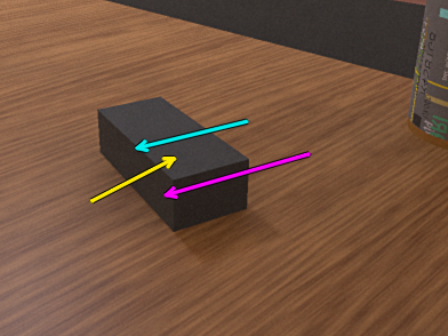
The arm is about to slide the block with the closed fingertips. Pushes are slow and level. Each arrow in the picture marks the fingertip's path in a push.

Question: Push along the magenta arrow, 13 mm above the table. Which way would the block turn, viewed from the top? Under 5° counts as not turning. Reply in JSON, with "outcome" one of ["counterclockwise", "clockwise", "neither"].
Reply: {"outcome": "clockwise"}

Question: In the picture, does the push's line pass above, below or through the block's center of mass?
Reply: Below it

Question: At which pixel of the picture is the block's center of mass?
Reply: (166, 155)

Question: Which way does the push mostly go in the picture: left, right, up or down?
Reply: left
